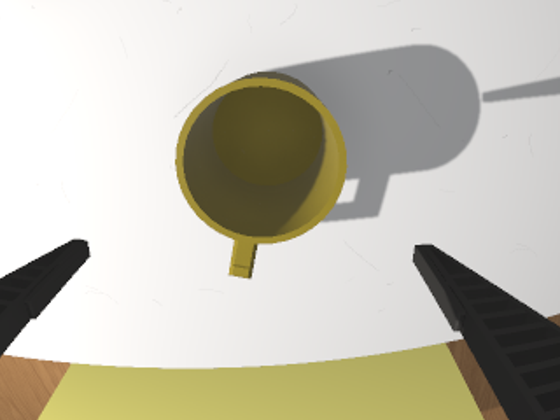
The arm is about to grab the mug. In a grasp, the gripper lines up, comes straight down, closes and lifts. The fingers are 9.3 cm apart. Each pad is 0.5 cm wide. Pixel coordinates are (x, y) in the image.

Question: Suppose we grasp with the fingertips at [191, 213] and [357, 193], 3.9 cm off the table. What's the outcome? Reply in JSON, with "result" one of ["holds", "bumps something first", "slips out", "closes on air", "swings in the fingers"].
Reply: {"result": "holds"}
